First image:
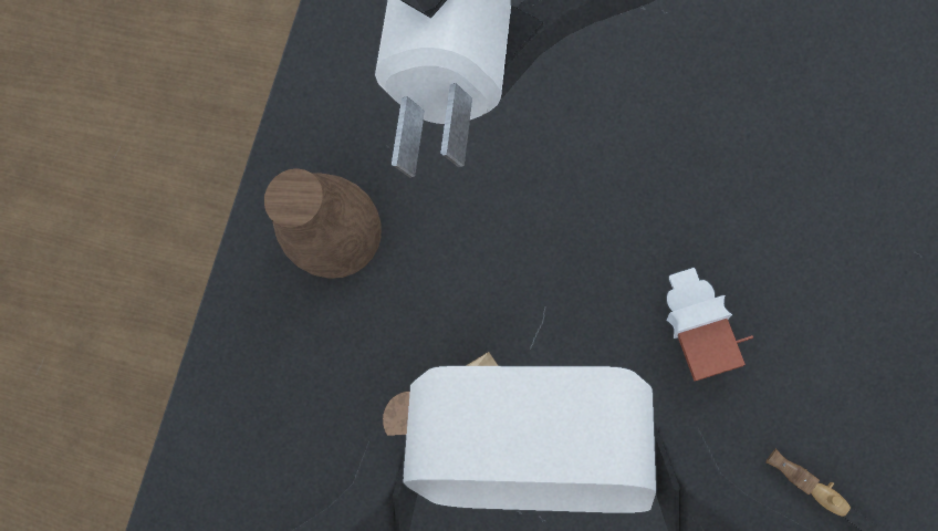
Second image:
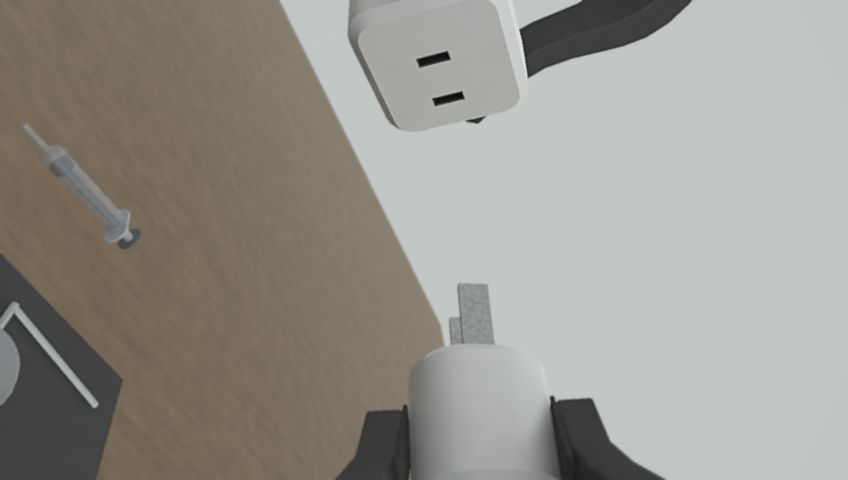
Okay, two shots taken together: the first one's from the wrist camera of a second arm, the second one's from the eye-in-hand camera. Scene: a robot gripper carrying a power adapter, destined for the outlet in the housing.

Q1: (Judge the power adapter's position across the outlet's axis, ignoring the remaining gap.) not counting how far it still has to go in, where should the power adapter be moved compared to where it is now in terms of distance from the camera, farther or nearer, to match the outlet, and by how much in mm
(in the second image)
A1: nearer, 21.0 mm

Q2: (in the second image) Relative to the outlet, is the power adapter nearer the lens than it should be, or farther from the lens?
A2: Farther

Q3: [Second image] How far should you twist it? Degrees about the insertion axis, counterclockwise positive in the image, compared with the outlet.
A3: +24

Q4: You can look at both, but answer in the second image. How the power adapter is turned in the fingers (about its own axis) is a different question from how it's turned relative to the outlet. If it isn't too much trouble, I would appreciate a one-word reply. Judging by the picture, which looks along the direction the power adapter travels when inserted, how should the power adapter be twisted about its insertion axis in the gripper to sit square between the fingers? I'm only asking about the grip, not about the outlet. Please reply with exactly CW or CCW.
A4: CCW

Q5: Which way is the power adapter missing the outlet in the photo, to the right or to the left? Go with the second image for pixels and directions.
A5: It's missing it to the right.

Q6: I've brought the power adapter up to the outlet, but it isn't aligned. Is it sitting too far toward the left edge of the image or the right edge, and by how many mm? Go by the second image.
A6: The right edge, 2.7 mm

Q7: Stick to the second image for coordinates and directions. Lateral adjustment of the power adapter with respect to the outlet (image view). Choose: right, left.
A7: Left

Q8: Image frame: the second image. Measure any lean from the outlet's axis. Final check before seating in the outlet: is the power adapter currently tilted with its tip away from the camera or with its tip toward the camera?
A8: It is tilted with its tip 4° away from the camera.

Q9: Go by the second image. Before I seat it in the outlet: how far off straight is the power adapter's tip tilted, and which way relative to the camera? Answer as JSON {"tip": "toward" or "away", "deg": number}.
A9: {"tip": "away", "deg": 4}
